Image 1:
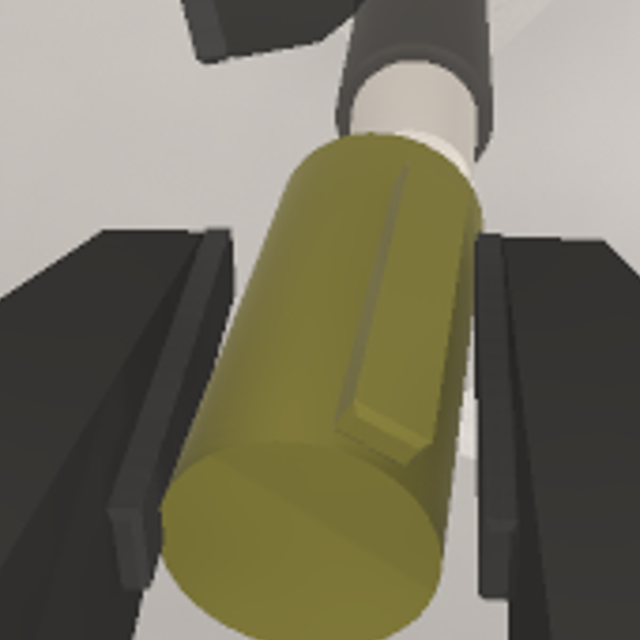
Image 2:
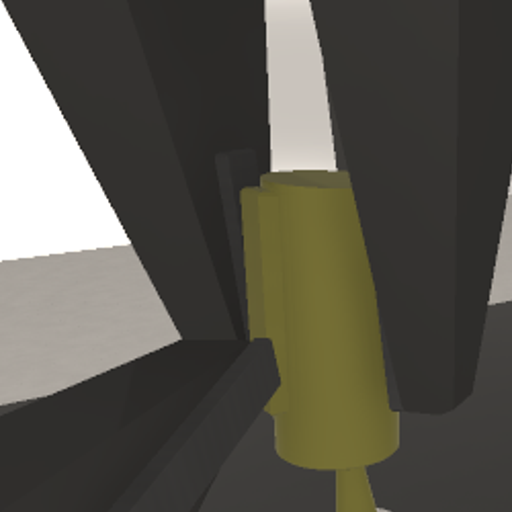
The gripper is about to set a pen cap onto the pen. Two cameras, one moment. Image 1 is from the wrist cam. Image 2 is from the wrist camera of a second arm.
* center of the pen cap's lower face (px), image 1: (381, 222)
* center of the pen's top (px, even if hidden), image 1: (405, 242)
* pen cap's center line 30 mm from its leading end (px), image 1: (320, 464)
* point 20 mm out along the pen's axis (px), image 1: (395, 371)
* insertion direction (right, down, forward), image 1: [0.04, -0.51, 0.86]
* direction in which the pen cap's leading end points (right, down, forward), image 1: [0.12, -0.55, 0.83]
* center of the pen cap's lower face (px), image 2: (338, 446)
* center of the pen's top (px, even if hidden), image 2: (349, 464)
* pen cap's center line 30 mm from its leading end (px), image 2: (332, 238)
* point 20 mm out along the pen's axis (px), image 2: (332, 338)
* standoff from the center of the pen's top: 5.3 mm
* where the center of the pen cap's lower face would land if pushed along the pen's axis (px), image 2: (343, 479)
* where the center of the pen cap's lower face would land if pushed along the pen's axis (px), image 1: (384, 194)
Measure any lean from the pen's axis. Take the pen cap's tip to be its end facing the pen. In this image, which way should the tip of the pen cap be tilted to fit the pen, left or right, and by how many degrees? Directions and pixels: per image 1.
Left, 4.2 degrees
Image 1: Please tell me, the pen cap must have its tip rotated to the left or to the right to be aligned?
To the left.
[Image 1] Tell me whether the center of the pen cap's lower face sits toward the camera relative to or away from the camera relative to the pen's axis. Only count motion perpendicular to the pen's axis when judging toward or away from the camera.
toward
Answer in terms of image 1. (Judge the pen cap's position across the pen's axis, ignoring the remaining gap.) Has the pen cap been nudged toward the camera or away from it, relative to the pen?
Toward it
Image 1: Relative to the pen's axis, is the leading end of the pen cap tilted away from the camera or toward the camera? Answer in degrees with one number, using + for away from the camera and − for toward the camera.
-3.4
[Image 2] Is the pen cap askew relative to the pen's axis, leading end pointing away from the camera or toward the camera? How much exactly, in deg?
0.0°
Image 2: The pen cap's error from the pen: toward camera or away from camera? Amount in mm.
Toward camera, 4.9 mm.
